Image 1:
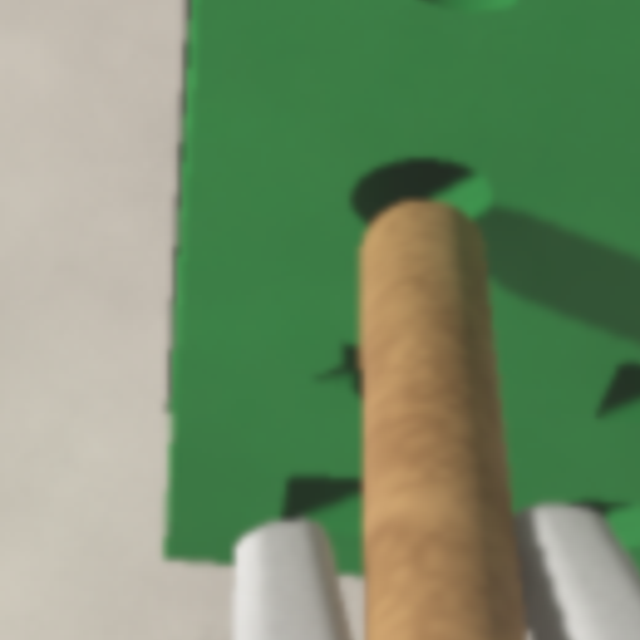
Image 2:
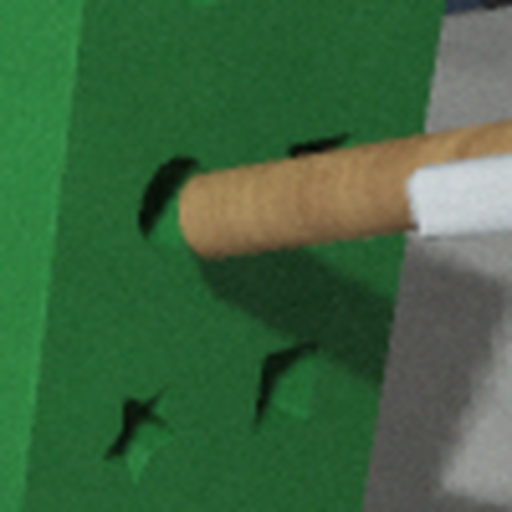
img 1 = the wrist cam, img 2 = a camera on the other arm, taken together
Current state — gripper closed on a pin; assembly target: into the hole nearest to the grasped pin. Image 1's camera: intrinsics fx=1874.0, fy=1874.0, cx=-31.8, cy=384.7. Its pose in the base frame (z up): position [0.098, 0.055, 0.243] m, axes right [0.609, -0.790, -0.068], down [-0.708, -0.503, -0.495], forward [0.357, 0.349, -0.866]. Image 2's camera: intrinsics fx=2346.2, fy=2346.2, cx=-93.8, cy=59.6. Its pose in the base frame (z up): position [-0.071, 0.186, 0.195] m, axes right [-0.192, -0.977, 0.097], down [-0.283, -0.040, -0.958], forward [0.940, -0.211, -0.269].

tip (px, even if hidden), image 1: [422, 246]
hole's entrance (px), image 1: [420, 199]
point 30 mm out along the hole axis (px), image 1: [417, 496]
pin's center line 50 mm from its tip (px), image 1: [444, 624]
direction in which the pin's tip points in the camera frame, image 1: [0.17, -0.57, 0.80]
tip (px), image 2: [203, 217]
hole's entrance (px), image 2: [173, 202]
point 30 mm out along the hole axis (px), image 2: [362, 281]
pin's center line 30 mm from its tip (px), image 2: [390, 187]
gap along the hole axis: 0.0049 m
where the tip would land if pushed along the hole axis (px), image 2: [174, 205]
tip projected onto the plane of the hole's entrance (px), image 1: [423, 202]
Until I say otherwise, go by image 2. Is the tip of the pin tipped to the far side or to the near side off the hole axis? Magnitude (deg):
far side, 12°
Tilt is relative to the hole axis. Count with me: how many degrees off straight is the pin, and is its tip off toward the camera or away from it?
12 degrees, away from the camera.
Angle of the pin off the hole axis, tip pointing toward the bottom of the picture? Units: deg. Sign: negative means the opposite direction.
22
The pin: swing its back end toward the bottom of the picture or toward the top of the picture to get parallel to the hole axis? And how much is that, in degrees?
down, 22°
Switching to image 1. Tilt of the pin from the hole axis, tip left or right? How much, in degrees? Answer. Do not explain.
left, 2°
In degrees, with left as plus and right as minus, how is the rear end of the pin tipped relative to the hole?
-2°
